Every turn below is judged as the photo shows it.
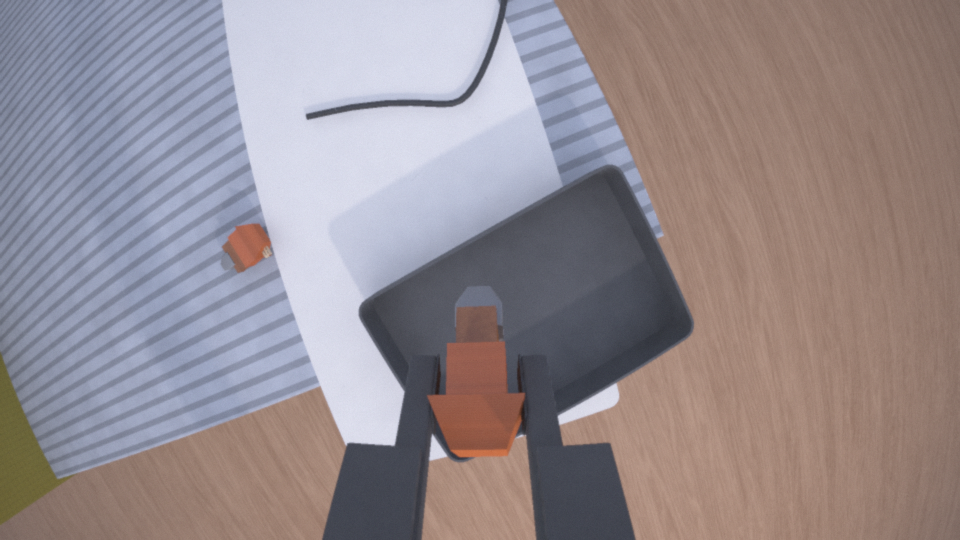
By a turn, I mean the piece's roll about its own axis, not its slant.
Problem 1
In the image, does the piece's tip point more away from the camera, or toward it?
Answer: away
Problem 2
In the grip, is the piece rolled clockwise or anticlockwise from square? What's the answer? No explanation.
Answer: anticlockwise
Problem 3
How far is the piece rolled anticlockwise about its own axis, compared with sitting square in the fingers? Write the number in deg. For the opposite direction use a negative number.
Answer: +4
